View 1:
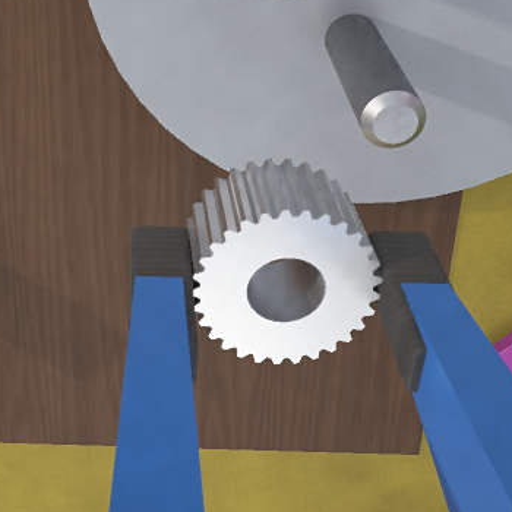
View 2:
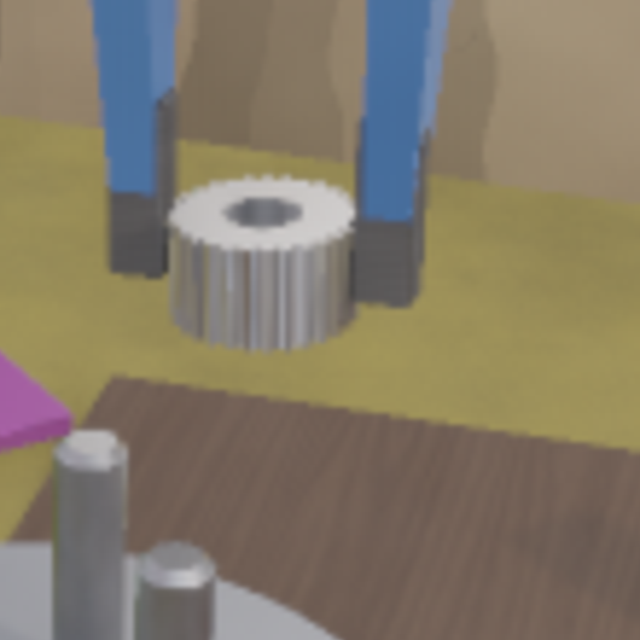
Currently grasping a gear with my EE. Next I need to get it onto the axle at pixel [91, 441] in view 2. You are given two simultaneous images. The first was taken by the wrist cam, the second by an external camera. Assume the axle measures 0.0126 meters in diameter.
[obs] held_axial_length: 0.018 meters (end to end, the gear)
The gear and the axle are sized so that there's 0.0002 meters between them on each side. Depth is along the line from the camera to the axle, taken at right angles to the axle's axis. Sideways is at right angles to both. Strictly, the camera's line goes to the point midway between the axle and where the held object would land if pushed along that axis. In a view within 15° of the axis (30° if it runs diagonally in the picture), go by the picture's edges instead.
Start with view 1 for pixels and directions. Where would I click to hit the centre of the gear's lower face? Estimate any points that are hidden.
[270, 233]
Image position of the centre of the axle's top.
[395, 124]
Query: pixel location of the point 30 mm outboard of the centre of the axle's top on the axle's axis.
[435, 200]
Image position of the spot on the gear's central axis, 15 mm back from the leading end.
[283, 281]
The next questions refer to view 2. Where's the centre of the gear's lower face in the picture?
[263, 311]
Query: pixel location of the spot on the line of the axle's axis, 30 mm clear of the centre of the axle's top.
[93, 281]
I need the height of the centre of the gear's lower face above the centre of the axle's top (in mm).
23.4 mm
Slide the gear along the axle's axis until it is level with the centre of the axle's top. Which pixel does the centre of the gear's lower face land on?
[257, 434]
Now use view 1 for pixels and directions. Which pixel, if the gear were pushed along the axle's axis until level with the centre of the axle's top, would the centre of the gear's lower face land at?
[258, 172]
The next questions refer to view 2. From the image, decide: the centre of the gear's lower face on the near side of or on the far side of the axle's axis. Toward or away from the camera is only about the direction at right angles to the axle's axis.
Far side
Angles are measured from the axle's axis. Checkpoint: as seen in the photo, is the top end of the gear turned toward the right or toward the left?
left
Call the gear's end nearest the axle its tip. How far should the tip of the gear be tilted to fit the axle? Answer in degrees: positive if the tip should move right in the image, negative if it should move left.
-3°
